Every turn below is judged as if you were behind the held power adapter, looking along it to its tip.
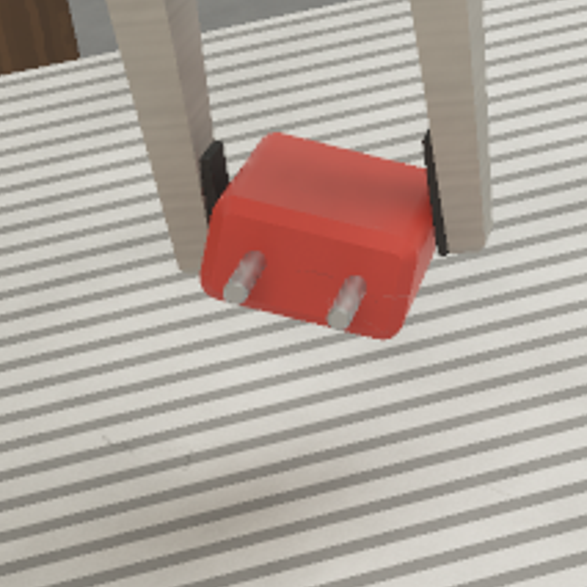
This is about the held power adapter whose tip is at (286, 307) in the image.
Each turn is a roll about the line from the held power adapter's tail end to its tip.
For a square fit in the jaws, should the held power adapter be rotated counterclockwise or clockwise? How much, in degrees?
19 degrees clockwise
